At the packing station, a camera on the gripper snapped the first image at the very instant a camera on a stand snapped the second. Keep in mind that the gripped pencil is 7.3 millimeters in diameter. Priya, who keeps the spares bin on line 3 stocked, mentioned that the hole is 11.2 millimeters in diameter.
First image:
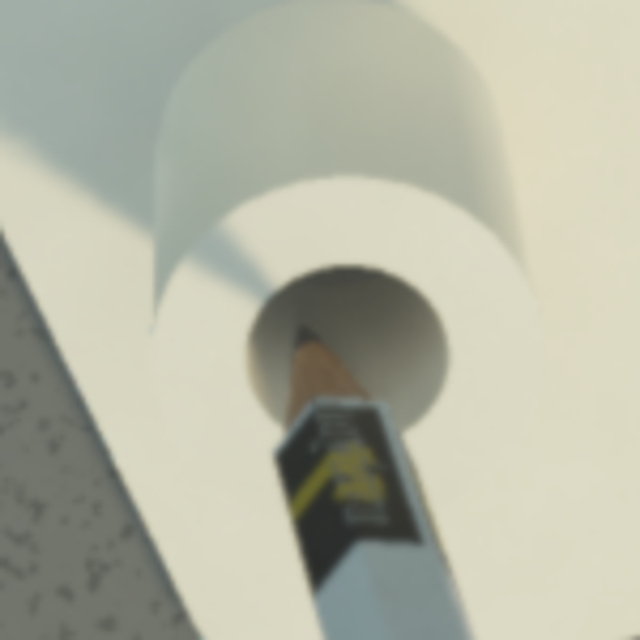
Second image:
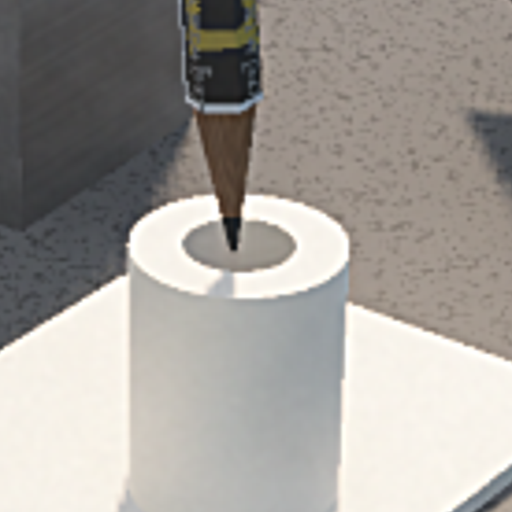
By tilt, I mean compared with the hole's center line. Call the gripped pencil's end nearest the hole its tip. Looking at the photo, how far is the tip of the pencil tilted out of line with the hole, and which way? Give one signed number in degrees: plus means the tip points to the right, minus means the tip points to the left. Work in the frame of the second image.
4°
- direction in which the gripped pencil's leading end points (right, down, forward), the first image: [-0.06, -0.29, 0.96]
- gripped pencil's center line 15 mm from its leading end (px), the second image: (224, 105)
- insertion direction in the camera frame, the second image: [-0.02, 0.87, 0.49]
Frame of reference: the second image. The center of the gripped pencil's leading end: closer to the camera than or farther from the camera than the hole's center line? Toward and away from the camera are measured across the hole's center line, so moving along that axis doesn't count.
closer
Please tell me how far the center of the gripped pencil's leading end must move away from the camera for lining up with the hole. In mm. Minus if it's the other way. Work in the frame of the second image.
3.1
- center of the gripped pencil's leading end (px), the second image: (233, 250)
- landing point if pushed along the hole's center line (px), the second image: (233, 259)
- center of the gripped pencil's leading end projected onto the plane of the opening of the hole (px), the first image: (303, 322)
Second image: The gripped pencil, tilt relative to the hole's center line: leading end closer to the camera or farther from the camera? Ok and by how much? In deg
4° closer
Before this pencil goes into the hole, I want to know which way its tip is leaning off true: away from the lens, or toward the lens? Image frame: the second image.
Toward the lens
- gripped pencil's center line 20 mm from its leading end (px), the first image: (354, 495)
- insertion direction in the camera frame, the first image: [0.04, -0.32, 0.95]
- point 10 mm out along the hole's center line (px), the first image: (354, 441)
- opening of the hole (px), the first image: (347, 357)
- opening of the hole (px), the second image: (239, 244)
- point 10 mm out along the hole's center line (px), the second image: (241, 152)
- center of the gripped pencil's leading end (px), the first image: (303, 331)
